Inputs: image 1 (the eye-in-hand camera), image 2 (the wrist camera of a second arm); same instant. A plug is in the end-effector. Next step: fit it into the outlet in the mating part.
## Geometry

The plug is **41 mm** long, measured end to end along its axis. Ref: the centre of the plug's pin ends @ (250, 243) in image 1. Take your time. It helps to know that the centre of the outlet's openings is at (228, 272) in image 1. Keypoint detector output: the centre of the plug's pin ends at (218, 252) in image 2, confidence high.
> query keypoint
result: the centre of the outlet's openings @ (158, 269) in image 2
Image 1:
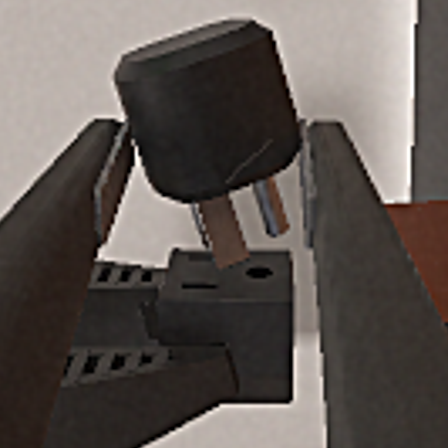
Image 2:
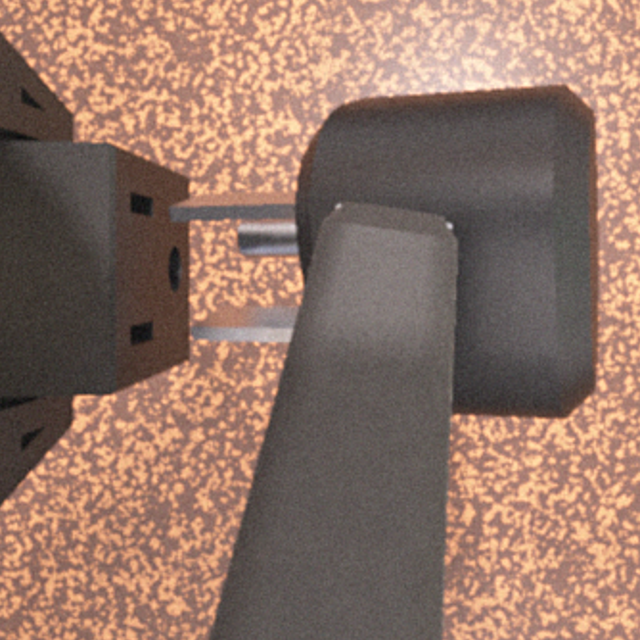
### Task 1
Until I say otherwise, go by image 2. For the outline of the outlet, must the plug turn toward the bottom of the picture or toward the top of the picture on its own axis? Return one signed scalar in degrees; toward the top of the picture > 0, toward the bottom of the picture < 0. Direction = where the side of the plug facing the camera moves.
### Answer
17

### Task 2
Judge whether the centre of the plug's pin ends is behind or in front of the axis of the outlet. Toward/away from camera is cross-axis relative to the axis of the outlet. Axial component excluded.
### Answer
Behind

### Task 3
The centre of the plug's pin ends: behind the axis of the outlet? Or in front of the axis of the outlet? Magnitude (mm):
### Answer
Behind, 4 mm

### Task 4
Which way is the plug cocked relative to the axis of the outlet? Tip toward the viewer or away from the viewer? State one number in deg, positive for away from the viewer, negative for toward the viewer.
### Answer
17

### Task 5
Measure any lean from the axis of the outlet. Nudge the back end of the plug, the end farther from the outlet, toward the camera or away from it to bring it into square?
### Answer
Away from it

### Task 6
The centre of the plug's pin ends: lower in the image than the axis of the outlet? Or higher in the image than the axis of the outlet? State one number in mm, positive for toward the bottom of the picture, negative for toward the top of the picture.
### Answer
-2

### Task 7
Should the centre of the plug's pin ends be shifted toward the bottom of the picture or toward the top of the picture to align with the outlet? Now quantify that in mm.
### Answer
Down, 2 mm
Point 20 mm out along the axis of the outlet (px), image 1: (227, 173)
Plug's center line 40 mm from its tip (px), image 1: (186, 44)
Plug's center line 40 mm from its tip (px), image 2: (583, 248)
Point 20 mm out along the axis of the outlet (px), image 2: (347, 269)
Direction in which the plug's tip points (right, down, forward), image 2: [-0.97, 0.01, 0.25]
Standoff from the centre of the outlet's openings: 5 mm
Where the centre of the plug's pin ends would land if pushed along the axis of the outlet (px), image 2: (170, 252)
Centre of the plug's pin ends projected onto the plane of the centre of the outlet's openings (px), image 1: (250, 268)
